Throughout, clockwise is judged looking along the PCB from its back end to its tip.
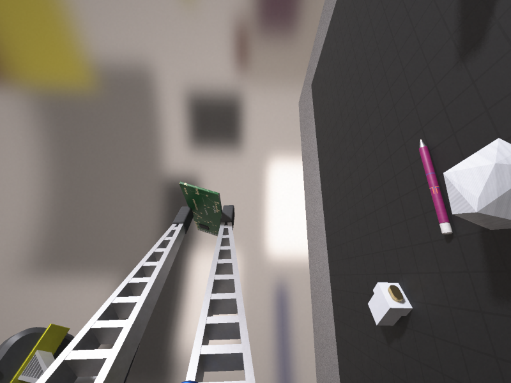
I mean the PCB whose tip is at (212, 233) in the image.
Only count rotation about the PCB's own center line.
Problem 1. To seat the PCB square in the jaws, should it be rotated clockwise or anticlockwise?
anticlockwise
